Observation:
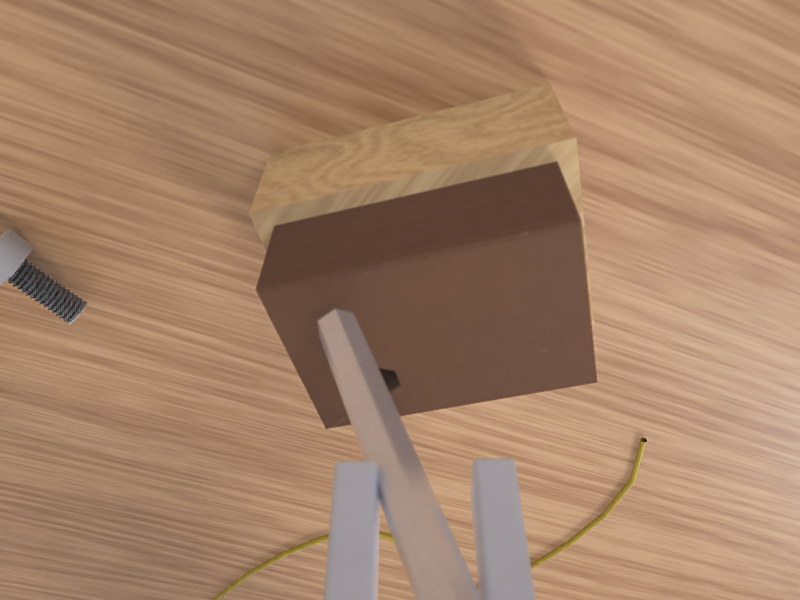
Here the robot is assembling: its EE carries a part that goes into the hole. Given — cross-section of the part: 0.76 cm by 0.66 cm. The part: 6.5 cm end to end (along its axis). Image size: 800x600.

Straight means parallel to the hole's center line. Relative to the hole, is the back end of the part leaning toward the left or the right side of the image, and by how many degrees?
Toward the right side, 19 degrees

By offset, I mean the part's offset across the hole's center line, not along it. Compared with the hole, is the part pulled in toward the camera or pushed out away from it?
Pulled in

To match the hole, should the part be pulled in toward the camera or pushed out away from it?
Pushed out

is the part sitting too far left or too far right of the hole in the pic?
too far left

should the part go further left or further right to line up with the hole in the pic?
further right

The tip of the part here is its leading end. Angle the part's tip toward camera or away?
toward

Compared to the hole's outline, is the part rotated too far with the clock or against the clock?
with

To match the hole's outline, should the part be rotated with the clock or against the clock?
against
